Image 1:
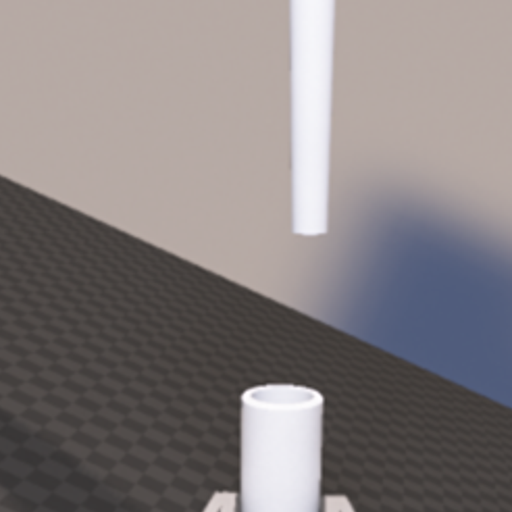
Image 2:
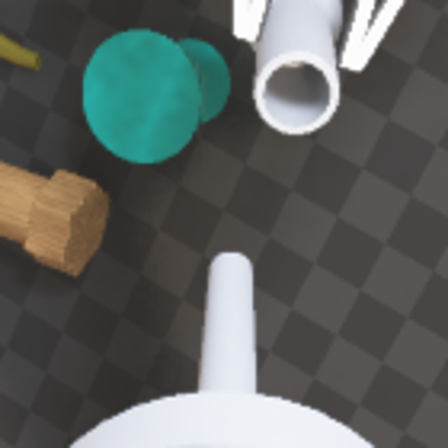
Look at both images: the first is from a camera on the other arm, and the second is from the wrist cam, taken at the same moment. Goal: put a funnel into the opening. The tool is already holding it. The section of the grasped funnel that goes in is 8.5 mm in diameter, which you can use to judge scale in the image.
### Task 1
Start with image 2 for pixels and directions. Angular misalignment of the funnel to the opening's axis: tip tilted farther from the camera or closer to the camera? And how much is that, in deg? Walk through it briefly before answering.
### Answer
If it were straight, the funnel would be seen about 25° from end-on
It's seen about 26° from end-on
Its back end leans 26 - 25 = 1° farther from the camera, so its tip points closer to the camera
Answer: 1° closer
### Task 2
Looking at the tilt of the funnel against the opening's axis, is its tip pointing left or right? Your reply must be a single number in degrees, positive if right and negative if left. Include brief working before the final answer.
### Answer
Tip at [230, 271]
50 mm back along its center line: [225, 440]
If it were straight, that would be at [222, 433]
The difference has a component of 3.3 px right
At about 7.7 px/mm, that's 3.3 / 7.7 = 0.4 mm
Its back end leans asin(0.4 / 50) = 0° that way
Answer: 0
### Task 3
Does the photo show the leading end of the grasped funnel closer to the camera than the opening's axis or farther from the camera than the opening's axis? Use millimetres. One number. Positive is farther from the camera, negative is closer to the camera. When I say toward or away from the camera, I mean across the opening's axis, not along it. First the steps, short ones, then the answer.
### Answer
Image 2: tip at [230, 271], opening at [296, 94]
Image 1: tip at [309, 232], opening at [282, 395]
Let g be the gap along the axis, d the offset away from image 2's camera, and s the offset to the right in image 2
s ≈ -10.6 mm
In image 2 it looks 26.5 mm out along the axis: 0.31 g + 0.95 d + 0.07 s = 26.5
In image 1 it looks 31.0 mm out along the axis: 0.96 g + 0.26 d - 0.08 s = 31.0
Solving: g = 25.9 mm, d = 20.2 mm
Answer: 20.2
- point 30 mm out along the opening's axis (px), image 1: [285, 220]
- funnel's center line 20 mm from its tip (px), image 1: [310, 121]
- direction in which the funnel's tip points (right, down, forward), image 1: [0.00, 0.96, 0.27]
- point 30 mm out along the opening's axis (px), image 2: [300, 158]
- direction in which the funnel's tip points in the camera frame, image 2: [0.05, -0.54, 0.84]
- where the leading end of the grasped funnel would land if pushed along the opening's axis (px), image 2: [233, 209]
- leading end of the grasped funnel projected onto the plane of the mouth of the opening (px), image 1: [305, 365]
